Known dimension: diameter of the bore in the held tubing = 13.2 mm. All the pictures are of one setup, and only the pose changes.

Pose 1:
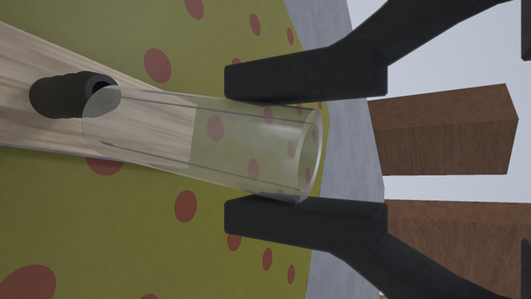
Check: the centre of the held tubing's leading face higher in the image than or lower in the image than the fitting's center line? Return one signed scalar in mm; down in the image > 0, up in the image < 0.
+7
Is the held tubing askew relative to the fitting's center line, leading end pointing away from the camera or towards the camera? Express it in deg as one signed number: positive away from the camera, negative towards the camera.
-4.4
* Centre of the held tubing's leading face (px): (115, 121)
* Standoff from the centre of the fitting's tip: 4 mm

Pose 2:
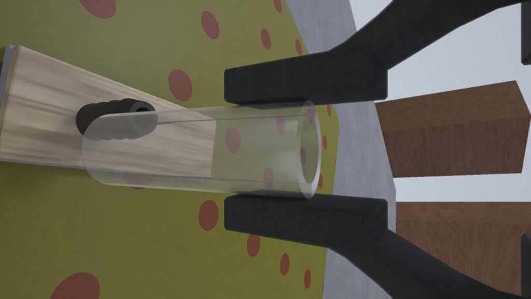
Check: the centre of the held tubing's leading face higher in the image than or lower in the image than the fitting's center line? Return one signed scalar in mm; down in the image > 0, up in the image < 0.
+8
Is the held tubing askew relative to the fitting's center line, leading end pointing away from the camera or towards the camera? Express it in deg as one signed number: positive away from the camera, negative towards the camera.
-7.2
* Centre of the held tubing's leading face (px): (114, 149)
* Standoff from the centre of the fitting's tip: 3 mm

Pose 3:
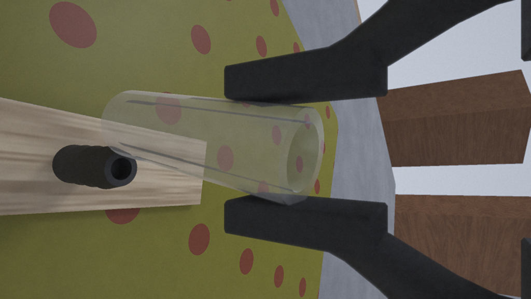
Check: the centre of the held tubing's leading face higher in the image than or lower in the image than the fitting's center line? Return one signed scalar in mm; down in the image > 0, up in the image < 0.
-13
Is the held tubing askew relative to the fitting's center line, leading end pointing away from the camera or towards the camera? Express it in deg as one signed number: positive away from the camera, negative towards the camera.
+0.9
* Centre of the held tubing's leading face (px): (133, 123)
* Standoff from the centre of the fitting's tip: 4 mm

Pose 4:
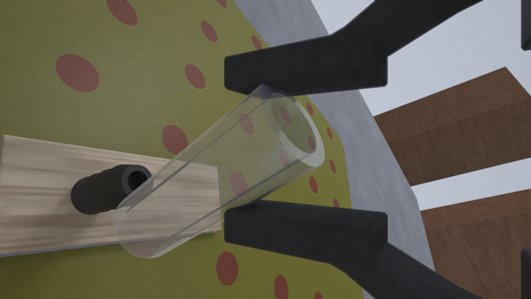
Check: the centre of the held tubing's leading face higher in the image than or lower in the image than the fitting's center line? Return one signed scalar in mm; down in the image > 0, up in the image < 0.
+12
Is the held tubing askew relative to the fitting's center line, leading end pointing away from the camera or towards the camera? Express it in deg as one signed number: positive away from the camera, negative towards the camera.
+1.0
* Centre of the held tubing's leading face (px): (147, 224)
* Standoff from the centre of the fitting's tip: 3 mm

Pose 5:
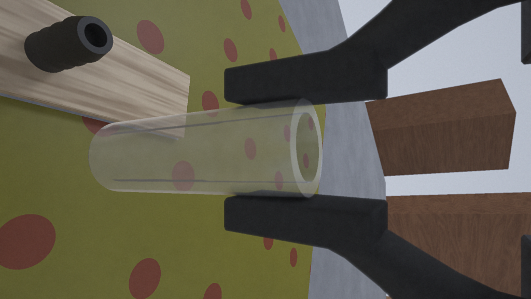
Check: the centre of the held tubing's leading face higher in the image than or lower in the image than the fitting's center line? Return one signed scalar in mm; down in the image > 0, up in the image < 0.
+33
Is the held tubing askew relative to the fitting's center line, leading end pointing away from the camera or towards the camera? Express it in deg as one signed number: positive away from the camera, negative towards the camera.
-2.8
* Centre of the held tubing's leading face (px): (121, 156)
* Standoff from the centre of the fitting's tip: 7 mm

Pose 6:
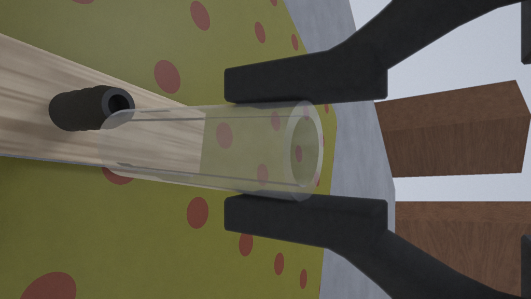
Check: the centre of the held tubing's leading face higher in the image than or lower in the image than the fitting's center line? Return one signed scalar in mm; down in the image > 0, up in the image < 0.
+11
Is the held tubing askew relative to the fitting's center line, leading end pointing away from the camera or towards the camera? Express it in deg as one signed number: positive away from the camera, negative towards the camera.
+0.4
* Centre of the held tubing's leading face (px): (130, 143)
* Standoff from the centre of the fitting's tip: 3 mm

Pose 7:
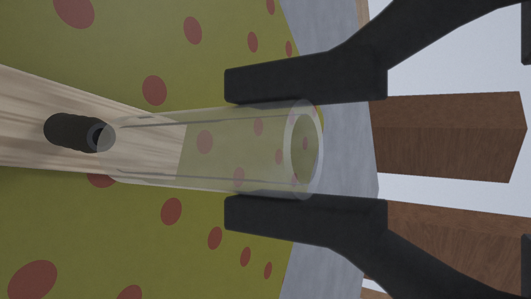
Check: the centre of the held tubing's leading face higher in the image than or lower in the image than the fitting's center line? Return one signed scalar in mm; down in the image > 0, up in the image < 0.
+2
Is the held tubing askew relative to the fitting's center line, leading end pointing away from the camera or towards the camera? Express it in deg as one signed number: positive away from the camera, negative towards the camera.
+1.9
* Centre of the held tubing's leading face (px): (129, 149)
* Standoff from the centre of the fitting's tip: 25 mm
